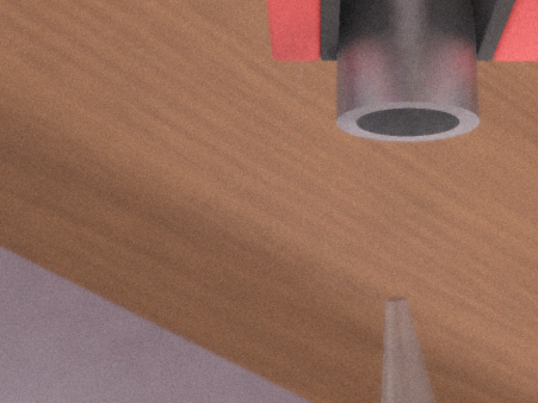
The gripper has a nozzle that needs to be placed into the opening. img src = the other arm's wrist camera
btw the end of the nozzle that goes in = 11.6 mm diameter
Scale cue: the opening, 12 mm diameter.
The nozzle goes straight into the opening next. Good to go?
Not yet. Swing the nozzle's back end 6° to the left and 18° toward the viewer, pivoting on its tip. Move the nozzle 1.7 mm to the right and 2.7 mm toward the viewer. Then guide it straight in.
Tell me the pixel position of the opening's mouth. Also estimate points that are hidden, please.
[407, 122]
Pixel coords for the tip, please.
[396, 299]
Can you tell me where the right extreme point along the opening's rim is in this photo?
[459, 122]
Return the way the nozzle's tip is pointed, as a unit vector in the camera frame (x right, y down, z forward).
[-0.11, -0.99, 0.12]
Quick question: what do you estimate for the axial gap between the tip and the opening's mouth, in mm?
19.3
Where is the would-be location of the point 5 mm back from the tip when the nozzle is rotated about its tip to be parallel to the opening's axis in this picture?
[397, 347]
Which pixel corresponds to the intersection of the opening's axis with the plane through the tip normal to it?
[411, 296]
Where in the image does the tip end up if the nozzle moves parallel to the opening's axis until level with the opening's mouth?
[393, 129]
